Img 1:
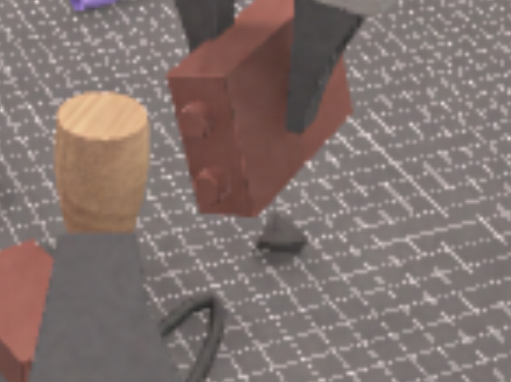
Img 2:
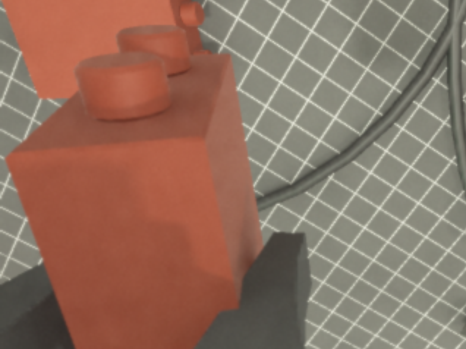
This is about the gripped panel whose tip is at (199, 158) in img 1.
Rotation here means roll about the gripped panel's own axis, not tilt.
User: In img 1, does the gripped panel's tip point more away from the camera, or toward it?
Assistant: Toward
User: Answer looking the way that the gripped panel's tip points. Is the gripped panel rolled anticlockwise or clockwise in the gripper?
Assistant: Clockwise
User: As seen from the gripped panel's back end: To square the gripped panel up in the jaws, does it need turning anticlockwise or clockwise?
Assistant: Anticlockwise
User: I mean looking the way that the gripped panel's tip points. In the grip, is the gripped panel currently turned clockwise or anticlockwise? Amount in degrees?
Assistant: Clockwise, 17 deg
